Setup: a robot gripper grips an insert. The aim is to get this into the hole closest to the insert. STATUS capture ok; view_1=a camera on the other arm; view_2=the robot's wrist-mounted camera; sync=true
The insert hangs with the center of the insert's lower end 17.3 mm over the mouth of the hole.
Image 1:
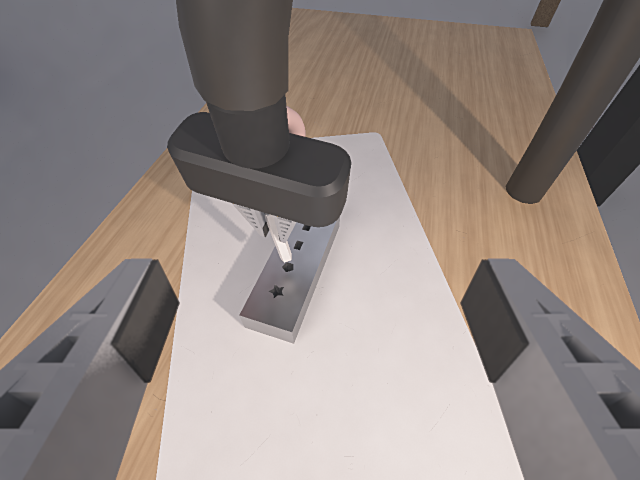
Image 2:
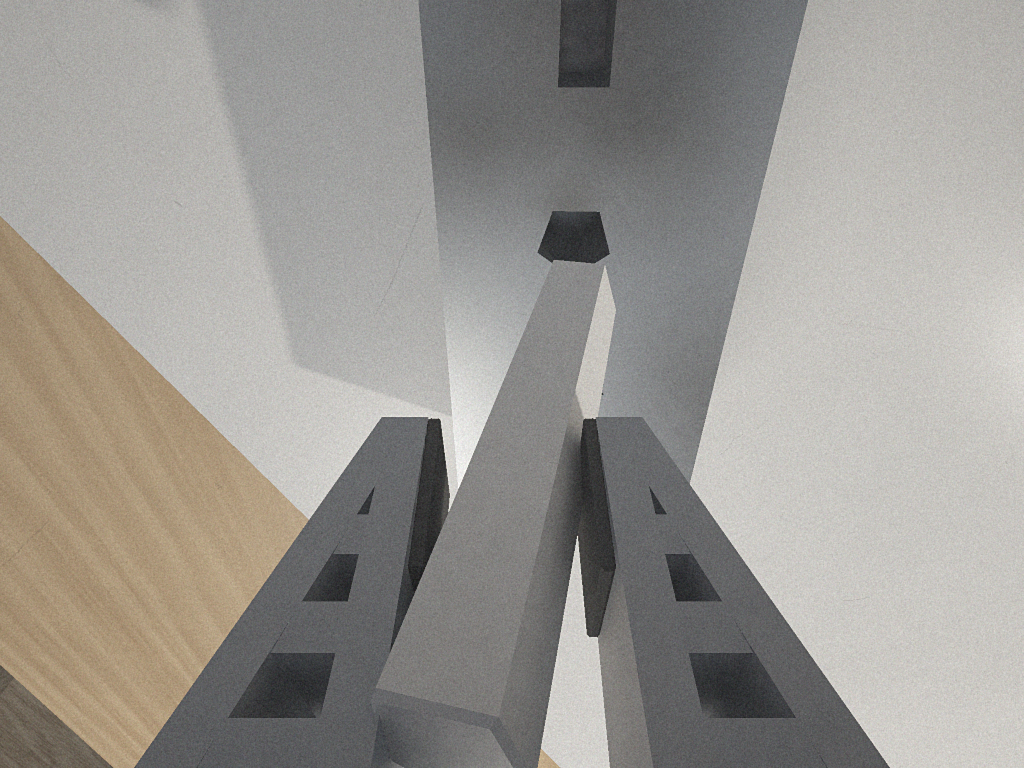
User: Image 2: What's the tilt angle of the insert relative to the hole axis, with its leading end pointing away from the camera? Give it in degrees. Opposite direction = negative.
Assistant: 2
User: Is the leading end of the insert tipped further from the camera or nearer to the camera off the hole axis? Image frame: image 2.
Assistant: Further
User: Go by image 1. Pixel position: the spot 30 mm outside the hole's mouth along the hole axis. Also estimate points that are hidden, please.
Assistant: [285, 249]
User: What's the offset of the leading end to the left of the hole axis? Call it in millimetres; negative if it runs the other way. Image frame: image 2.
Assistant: 0.1
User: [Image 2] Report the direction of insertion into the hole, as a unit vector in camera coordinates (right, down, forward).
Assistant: [0.06, -0.59, 0.81]
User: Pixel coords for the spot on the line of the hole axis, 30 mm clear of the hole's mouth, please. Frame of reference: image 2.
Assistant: [581, 332]
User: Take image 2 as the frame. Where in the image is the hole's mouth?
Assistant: [574, 242]
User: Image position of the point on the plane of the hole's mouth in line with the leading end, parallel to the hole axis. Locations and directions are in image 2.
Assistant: [573, 246]
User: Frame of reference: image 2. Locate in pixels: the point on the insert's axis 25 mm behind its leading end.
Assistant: [548, 388]
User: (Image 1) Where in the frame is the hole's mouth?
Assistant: [288, 267]
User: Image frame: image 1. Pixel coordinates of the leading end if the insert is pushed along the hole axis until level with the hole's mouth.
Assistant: [287, 267]
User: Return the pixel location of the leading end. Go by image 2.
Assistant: [577, 292]
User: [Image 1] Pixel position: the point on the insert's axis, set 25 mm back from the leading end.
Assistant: [280, 241]
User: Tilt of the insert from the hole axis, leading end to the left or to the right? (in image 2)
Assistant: Right
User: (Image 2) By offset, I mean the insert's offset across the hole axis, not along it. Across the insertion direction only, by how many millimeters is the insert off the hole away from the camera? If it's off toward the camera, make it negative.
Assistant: +0.8 mm
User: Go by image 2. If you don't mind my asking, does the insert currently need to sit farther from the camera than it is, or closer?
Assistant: closer
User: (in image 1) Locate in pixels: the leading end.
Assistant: [286, 258]
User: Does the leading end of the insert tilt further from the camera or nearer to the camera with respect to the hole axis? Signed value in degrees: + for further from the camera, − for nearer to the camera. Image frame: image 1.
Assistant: -5
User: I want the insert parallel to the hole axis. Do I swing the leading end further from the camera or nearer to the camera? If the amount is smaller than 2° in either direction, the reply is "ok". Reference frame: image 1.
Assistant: Further
